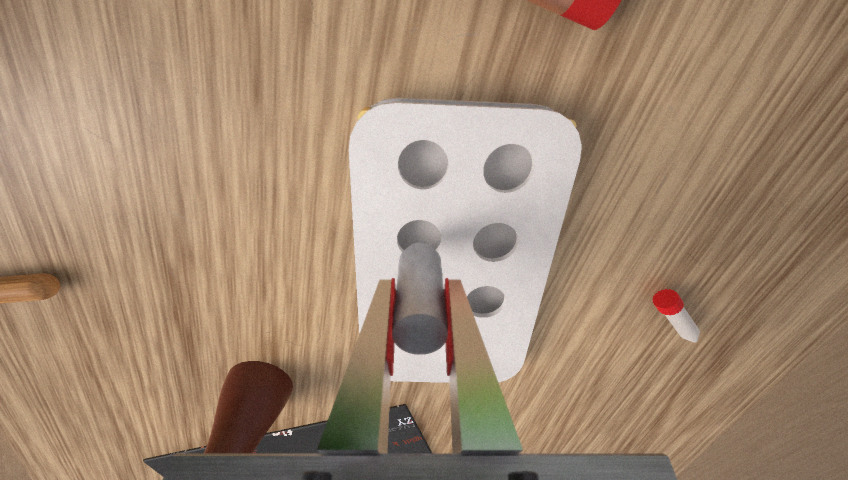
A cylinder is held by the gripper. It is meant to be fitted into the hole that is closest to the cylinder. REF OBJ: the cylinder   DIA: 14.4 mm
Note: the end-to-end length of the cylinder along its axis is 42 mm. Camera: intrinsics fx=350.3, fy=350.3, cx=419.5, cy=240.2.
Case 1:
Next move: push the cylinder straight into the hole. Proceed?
Yes. It's lined up and straight, so push it straight in.
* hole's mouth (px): x=419, y=240
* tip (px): x=420, y=249
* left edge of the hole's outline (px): x=396, y=240
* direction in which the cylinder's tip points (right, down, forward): [0.00, -0.50, 0.87]
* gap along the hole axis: 6.5 mm
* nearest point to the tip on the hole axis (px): x=419, y=249
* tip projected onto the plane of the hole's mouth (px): x=419, y=240
